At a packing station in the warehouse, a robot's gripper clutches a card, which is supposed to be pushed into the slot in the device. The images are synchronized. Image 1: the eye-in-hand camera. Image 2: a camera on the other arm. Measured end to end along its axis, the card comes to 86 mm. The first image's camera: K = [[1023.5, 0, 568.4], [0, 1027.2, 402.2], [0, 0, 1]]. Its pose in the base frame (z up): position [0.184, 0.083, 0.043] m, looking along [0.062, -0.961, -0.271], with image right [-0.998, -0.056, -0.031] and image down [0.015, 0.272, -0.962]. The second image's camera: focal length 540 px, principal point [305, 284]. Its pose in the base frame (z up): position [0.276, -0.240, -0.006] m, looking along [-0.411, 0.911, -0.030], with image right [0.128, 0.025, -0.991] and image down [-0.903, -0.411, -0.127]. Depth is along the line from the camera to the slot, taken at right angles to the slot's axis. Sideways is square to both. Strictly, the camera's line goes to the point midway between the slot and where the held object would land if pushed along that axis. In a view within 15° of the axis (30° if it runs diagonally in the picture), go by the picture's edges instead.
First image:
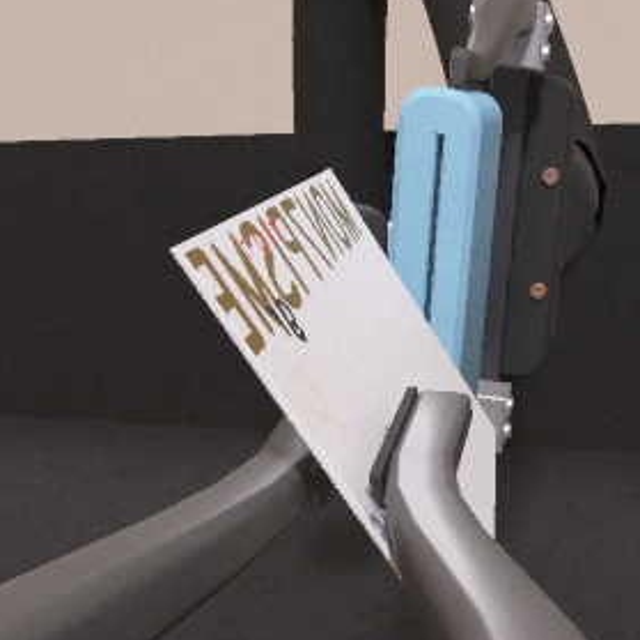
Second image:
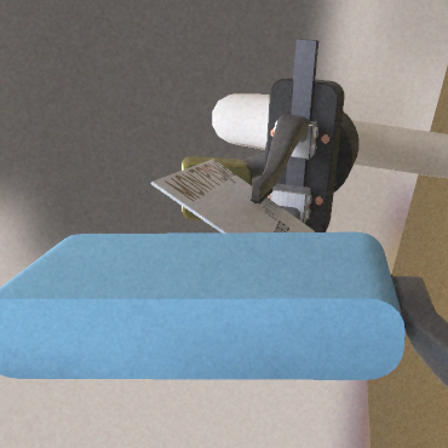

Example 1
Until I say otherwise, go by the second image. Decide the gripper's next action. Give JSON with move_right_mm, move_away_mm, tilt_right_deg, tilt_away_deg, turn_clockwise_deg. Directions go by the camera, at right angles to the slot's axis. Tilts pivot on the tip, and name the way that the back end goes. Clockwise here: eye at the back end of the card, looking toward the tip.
{"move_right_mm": -1.8, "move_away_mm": -1.7, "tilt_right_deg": -3, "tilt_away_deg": -6, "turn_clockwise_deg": 36}

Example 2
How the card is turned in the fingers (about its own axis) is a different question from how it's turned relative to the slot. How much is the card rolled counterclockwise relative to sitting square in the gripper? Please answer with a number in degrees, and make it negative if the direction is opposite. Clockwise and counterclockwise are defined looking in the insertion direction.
30

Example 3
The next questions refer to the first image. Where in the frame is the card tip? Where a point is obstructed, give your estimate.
[414, 305]

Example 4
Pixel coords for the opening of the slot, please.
[429, 275]

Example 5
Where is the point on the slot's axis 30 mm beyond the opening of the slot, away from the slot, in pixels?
[397, 303]

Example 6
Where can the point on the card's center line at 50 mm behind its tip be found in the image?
[383, 385]

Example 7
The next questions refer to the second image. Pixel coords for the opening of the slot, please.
[209, 265]

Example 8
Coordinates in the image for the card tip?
[231, 238]

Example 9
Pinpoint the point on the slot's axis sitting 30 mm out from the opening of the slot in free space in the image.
[230, 226]

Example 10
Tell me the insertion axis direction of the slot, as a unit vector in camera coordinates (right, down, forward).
[-0.03, 0.41, -0.91]

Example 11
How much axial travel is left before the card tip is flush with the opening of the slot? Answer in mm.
26.8 mm

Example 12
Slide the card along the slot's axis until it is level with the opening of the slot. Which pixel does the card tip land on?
[213, 275]

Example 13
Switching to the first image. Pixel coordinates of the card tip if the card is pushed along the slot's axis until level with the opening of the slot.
[441, 280]
